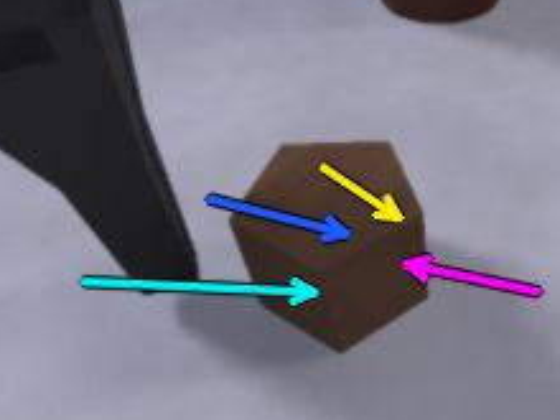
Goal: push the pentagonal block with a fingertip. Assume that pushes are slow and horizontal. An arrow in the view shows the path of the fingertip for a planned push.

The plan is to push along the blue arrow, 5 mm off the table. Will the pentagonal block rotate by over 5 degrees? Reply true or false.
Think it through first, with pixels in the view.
The push goes from (210, 199) to (345, 233).
In the view, it goes mostly right.
The center of mass is at (338, 240). Projected to the push's height, it's at (344, 268).
The push's line passes above the center of mass.
Pushing right, above the center of mass, turns it clockwise.
Answer: true
